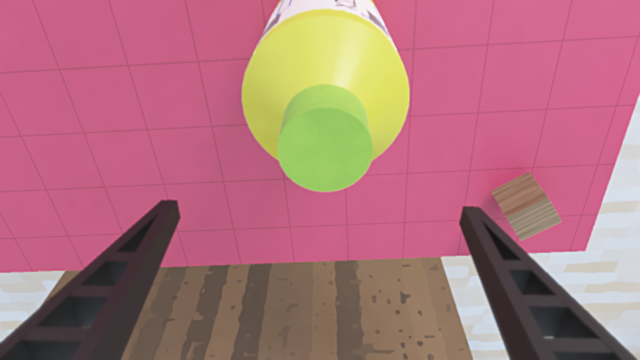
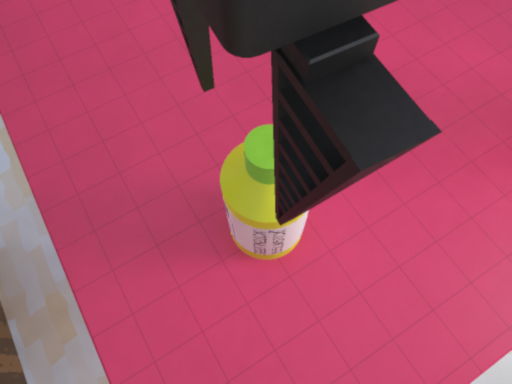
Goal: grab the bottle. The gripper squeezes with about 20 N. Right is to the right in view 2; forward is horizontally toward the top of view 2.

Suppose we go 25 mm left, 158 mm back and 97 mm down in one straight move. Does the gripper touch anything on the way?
No
